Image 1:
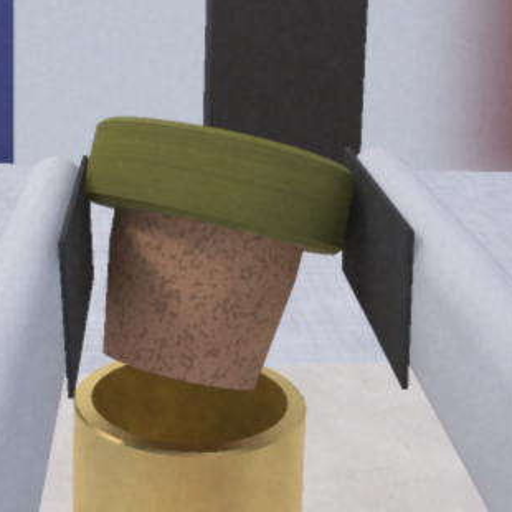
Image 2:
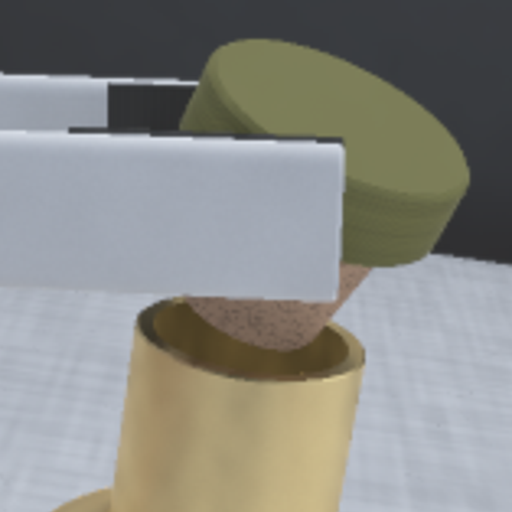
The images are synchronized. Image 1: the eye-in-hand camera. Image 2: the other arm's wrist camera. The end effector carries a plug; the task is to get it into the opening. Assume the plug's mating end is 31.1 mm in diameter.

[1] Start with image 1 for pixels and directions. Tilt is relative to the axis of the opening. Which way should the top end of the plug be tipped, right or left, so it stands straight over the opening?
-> It should be tipped left.
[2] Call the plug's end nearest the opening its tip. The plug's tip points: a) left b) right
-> a
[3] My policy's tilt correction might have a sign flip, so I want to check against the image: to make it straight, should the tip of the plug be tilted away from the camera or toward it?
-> The tip should be tilted away from the camera.
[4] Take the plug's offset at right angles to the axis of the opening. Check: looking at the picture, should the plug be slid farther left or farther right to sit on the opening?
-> Farther right
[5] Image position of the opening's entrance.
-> [189, 395]
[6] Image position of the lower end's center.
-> [178, 368]
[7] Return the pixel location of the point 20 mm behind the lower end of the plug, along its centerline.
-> [204, 245]
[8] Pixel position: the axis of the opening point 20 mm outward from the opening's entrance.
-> [192, 276]
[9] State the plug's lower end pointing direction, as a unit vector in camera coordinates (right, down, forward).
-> [-0.22, 0.96, -0.15]
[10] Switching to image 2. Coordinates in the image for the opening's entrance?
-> [251, 334]
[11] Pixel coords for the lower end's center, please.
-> [247, 299]
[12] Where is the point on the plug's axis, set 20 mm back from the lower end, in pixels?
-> [298, 200]
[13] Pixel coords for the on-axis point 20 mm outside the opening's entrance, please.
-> [269, 217]
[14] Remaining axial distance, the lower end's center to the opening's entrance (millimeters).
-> 5.2 mm
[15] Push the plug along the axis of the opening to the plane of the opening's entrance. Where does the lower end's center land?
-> [242, 329]
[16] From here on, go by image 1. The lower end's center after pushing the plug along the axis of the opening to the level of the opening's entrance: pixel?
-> [177, 399]
